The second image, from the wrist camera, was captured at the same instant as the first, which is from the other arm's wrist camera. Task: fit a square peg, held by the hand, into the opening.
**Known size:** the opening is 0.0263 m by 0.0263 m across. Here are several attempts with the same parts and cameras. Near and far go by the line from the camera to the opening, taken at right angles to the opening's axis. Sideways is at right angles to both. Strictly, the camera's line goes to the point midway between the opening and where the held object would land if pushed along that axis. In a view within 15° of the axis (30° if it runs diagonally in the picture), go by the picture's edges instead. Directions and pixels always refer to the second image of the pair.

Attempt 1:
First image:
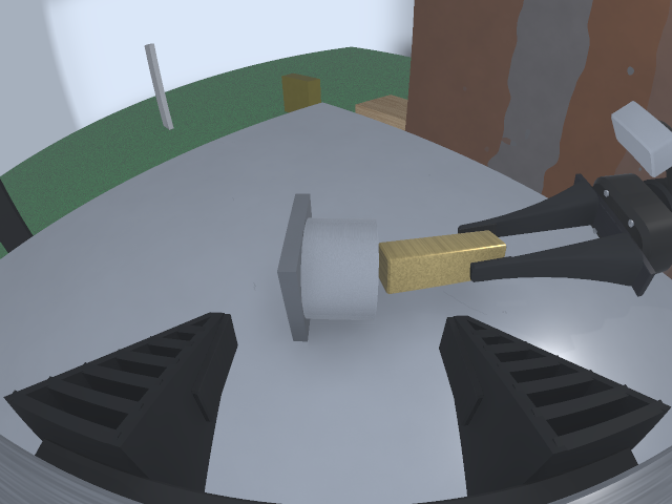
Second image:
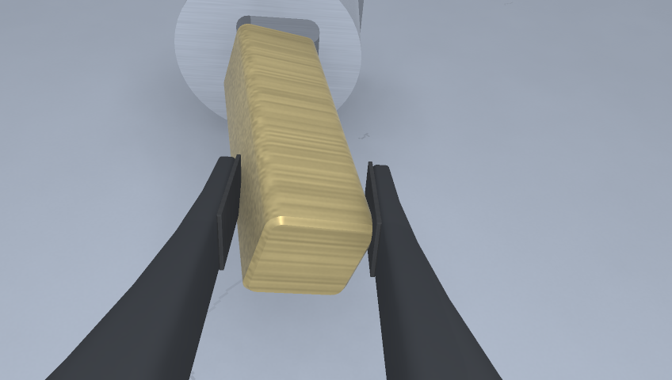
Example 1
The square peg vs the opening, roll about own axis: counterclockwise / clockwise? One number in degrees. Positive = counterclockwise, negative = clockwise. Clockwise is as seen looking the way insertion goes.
-16.2
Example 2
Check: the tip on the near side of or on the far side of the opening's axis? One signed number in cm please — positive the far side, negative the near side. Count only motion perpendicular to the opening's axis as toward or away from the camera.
0.08

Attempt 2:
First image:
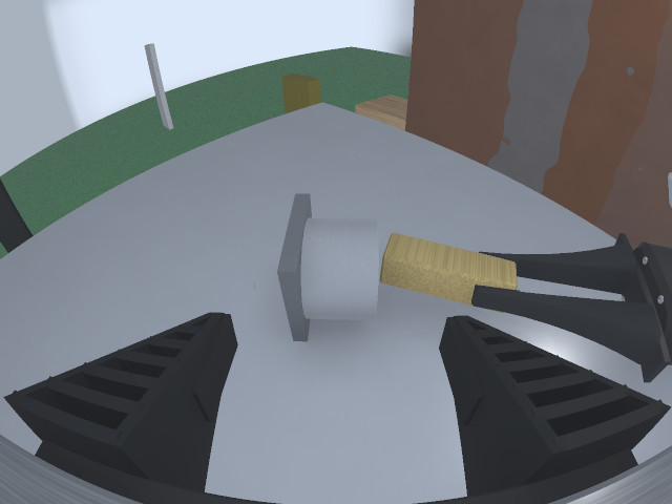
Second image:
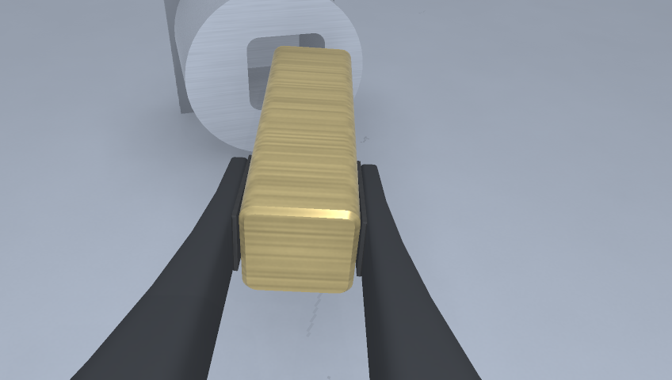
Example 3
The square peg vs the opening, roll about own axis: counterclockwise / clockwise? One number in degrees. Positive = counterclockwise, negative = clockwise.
-1.3
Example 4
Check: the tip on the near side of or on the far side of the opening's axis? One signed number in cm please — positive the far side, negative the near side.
0.33

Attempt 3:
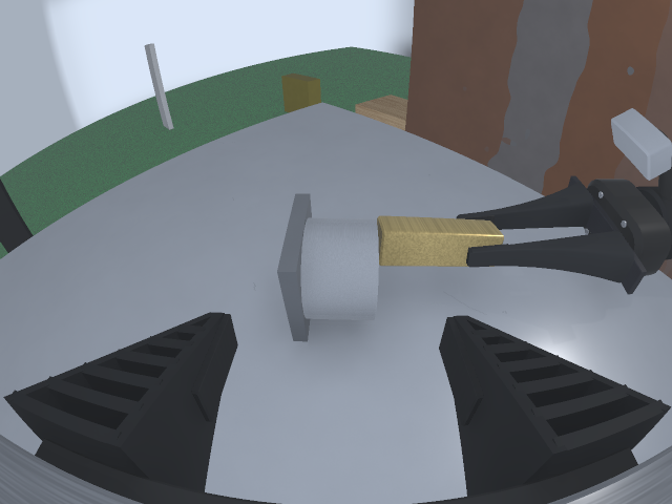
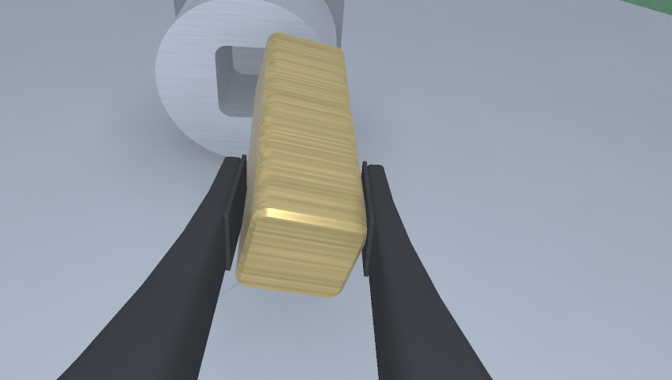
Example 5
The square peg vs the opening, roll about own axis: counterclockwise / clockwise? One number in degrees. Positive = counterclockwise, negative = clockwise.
-13.0
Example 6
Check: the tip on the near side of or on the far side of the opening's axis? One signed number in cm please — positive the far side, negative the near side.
-0.89

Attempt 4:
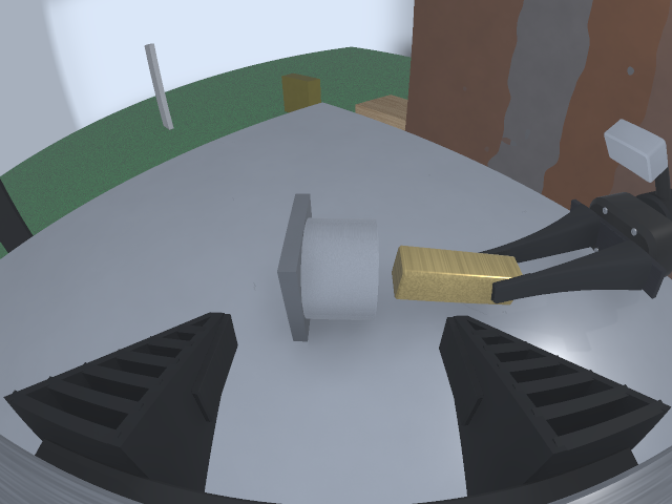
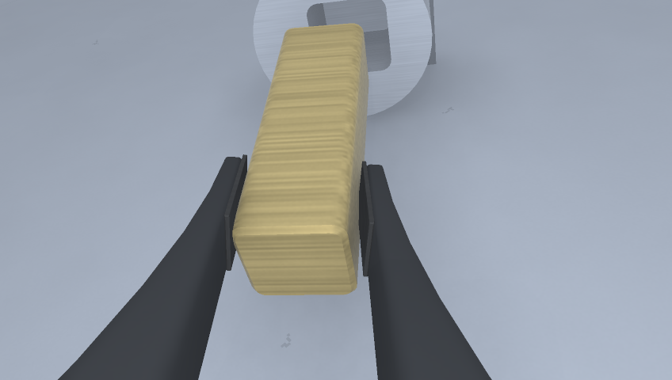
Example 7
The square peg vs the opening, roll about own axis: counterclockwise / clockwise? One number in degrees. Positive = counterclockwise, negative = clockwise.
-2.0
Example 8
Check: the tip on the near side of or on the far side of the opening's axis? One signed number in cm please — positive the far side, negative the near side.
0.20

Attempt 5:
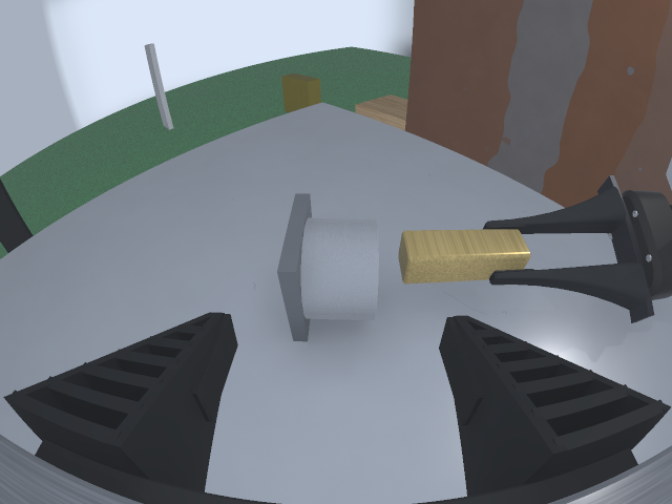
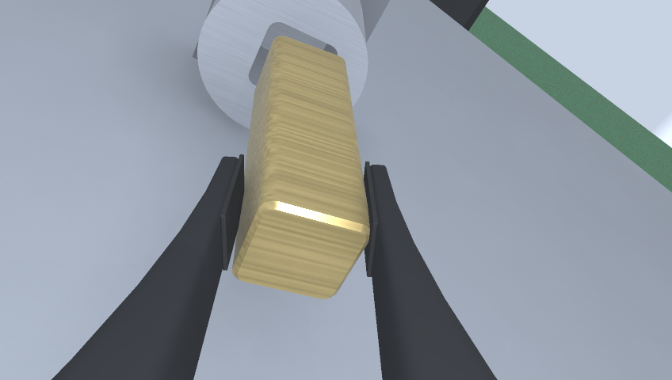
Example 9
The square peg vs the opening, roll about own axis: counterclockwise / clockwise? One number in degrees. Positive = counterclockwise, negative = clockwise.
3.8
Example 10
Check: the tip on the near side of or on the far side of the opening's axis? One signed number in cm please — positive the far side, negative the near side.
-0.43
